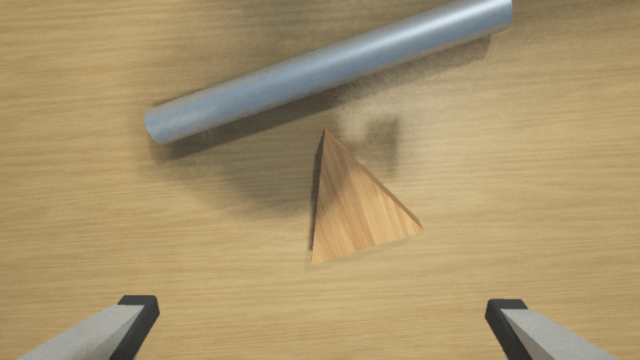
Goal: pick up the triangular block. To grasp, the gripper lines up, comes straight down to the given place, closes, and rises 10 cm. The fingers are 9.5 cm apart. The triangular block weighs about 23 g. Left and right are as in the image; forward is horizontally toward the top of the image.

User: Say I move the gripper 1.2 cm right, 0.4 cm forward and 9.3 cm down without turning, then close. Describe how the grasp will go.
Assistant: A finger catches its edge, and pushes it aside.
